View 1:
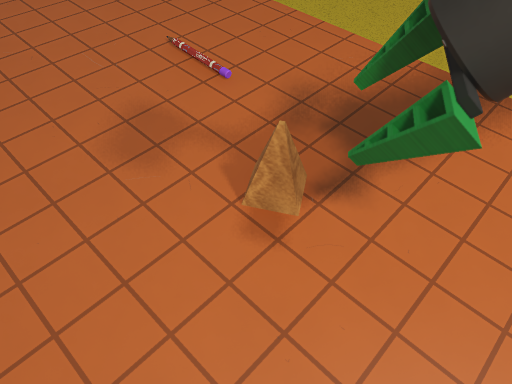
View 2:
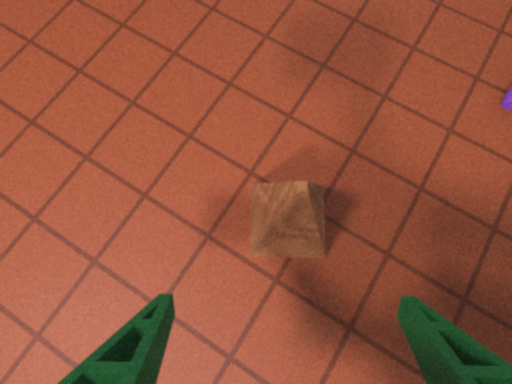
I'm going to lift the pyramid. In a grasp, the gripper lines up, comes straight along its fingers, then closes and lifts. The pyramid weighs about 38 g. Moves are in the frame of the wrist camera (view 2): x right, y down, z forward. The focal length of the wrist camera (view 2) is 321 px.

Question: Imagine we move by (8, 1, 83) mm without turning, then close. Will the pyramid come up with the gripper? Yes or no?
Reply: No

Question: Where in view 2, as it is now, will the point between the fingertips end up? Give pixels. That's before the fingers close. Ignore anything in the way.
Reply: (286, 258)
